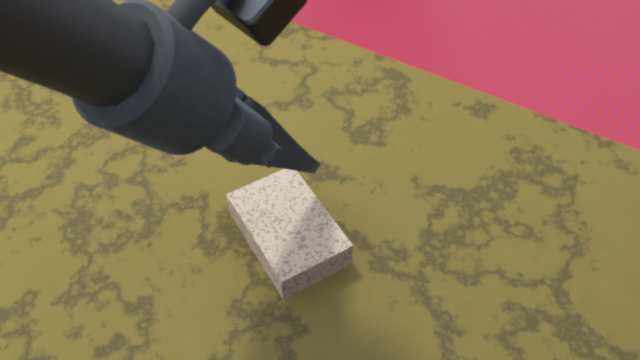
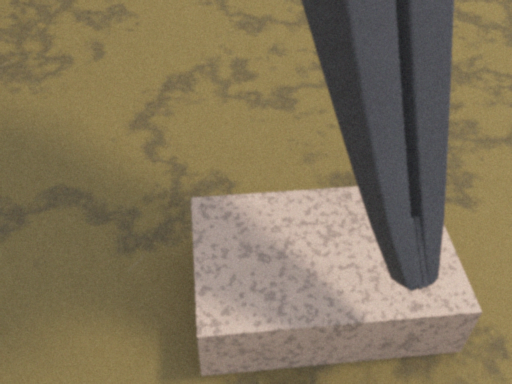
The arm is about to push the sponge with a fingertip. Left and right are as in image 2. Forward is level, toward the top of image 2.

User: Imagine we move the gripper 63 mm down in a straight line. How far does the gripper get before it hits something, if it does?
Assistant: About 24 mm
